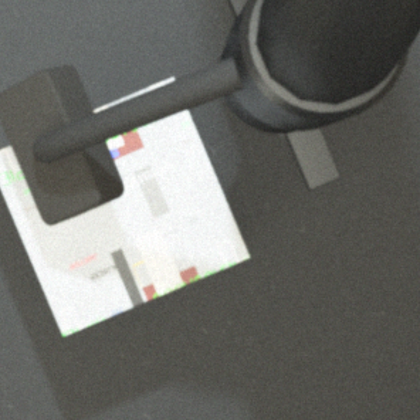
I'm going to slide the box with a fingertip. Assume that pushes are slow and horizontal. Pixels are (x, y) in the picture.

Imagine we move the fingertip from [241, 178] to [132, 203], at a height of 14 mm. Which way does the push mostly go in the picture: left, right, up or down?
left

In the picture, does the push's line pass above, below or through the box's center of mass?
Through it

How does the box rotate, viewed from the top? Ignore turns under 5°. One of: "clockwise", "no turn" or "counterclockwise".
no turn
